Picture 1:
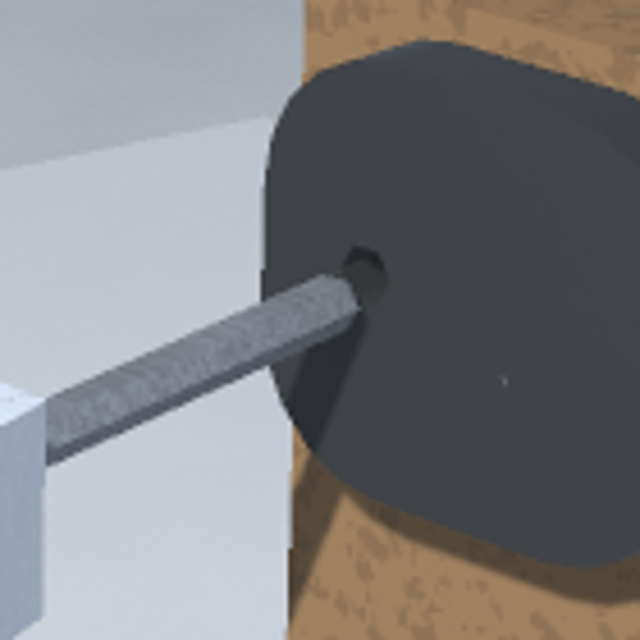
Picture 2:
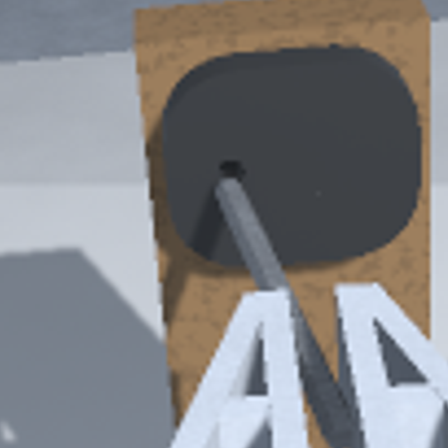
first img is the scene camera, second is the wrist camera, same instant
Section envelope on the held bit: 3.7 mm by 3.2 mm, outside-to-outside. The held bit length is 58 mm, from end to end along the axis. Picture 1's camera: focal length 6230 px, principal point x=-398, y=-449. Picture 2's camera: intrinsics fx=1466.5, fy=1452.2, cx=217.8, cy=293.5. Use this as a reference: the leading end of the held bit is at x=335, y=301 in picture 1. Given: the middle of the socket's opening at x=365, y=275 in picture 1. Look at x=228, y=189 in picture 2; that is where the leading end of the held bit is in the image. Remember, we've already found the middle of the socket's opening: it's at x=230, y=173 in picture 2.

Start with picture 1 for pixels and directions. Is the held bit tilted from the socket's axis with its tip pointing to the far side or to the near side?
far side

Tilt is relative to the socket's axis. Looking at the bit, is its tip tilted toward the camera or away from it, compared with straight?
away

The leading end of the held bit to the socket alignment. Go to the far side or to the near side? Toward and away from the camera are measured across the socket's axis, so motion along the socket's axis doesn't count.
near side

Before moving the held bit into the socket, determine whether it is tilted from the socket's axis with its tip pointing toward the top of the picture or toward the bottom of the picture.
up

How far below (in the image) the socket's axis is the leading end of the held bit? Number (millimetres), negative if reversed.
1

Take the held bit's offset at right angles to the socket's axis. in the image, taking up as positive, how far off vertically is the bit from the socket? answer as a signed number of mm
-1 mm
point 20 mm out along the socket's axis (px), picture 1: x=146, y=352
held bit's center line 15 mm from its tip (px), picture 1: x=197, y=364
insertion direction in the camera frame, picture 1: [0.74, -0.15, 0.66]
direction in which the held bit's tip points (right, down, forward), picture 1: [0.64, -0.16, 0.75]
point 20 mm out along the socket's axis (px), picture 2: x=241, y=245
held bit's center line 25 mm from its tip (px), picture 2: x=270, y=279
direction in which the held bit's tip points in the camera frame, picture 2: [-0.18, -0.48, 0.86]
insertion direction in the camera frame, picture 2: [-0.06, -0.50, 0.86]
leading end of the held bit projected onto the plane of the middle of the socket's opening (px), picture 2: x=227, y=182
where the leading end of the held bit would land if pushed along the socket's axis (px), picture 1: x=358, y=293

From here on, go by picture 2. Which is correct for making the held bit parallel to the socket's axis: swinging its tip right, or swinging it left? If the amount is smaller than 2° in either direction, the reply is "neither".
right
